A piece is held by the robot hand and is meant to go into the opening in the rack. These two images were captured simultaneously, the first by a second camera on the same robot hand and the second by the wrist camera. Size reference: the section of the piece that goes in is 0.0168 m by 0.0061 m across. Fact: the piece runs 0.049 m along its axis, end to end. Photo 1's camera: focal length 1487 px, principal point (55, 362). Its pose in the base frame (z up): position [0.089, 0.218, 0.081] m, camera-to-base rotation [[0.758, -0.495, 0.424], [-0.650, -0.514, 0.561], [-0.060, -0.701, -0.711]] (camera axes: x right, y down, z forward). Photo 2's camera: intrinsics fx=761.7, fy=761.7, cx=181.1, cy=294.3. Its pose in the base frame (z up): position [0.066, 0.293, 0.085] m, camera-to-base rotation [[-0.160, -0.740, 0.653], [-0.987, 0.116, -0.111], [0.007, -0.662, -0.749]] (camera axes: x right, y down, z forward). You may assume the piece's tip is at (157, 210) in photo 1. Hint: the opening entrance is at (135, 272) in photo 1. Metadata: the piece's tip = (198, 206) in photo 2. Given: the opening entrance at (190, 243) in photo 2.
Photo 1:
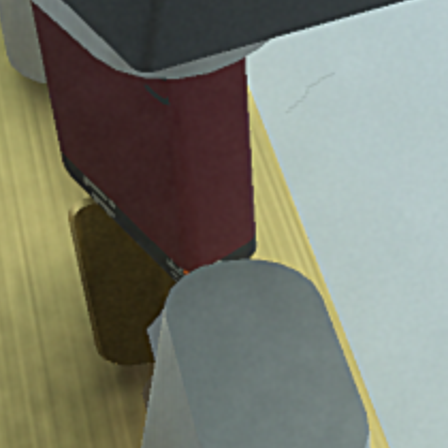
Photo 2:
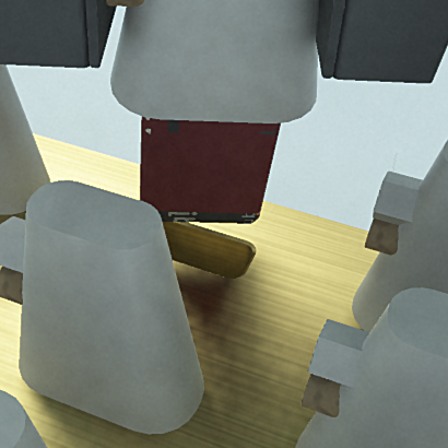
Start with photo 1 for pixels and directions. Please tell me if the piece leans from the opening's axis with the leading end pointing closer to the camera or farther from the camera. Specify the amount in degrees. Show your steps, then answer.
If it were straight, the piece would be seen about 50° from end-on
It's seen about 44° from end-on
Its top leans 50 - 44 = 6° closer to the camera, so its leading end points farther from the camera
Answer: Farther, 6°
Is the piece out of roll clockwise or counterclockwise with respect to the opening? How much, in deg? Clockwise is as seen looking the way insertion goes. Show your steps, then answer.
Across its leading end, its midline runs from (123, 229) to (189, 190)
Matched to the opening, that would run from (117, 218) to (196, 202)
So it's rolled about 25° counterclockwise
Answer: Counterclockwise, 25°
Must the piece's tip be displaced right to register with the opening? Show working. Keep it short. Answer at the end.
Leading end at (157, 210), opening at (135, 272)
Gap along the axis ≈ 6.2 mm
Pushed straight in, it lands at (157, 274)
Its miss has a component of 22.3 px right
Scale that way ≈ 13.56 px/mm
Offset = 22.3 / 13.56 = 1.6 mm
Answer: No
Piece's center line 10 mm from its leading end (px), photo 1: (143, 105)
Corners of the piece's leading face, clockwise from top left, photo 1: (62, 169), (126, 132), (258, 254), (190, 296)
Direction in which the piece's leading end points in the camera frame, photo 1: [0.14, 0.61, 0.78]
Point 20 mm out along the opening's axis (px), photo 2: (192, 130)
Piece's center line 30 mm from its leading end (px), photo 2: (221, 25)
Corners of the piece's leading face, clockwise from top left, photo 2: (142, 189), (253, 192), (256, 224), (141, 220)
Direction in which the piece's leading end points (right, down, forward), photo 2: [-0.06, 0.55, 0.83]
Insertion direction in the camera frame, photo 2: [-0.01, 0.66, 0.75]
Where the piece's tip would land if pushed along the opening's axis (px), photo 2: (197, 238)
